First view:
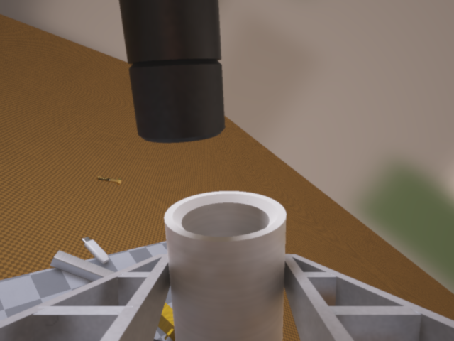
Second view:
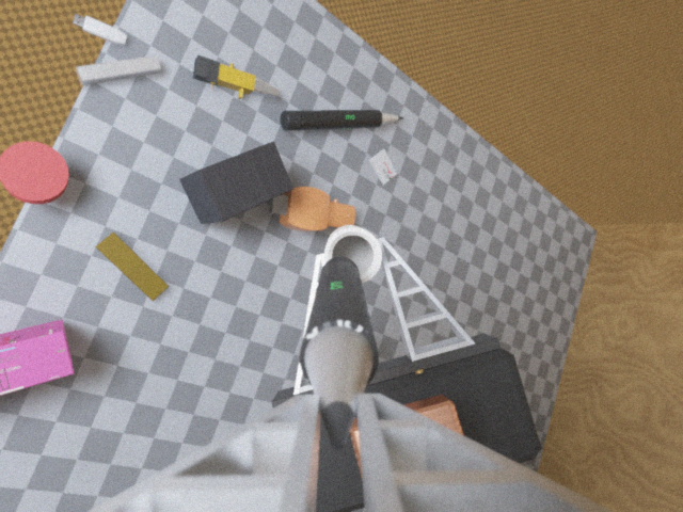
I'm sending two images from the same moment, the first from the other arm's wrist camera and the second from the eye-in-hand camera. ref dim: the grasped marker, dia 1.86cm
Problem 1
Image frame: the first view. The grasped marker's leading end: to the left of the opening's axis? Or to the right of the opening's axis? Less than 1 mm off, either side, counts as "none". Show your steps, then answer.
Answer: Leading end at [182, 134], opening at [225, 211]
Gap along the axis ≈ 20.5 mm
Pushed straight in, it lands at [188, 221]
Its miss has a component of 37.2 px left
Scale that way ≈ 4.12 px/mm
Offset = 37.2 / 4.12 = 9.0 mm
Final answer: Left
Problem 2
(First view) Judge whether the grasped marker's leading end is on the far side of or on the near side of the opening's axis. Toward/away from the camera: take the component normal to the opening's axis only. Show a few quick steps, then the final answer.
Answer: Leading end at [182, 134], opening at [225, 211]
Gap along the axis ≈ 20.5 mm
Pushed straight in, it lands at [188, 221]
Its miss has a component of 7.5 px to the near side
Scale that way ≈ 1.71 px/mm
Offset = 7.5 / 1.71 = 4.4 mm
Final answer: Near side
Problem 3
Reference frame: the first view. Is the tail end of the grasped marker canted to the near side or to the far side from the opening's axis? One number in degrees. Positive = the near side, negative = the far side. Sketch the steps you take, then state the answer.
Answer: Leading end at [182, 134]
20 mm back along its center line: [173, 33]
If it were straight, that would be at [175, 34]
The difference has a component of 0.6 px to the near side
At about 0.96 px/mm, that's 0.6 / 0.96 = 0.6 mm
Its tail end leans asin(0.6 / 20) = 2° that way, so its leading end points to the far side
Final answer: 2
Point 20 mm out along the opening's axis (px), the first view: [222, 132]
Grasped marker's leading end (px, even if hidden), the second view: [340, 275]
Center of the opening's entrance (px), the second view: [353, 256]
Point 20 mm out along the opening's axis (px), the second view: [354, 260]
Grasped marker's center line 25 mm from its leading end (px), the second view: [340, 285]
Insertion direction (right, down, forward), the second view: [-0.01, -0.09, 1.00]
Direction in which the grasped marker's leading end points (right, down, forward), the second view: [0.00, -0.13, 0.99]
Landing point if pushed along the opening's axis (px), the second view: [339, 269]
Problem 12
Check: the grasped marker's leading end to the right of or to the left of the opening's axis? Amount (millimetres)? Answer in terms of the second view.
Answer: Left, 7.0 mm
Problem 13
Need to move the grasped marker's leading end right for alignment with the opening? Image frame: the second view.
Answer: Yes
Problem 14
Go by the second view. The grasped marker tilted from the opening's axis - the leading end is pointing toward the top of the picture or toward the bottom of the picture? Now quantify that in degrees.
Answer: Up, 2°
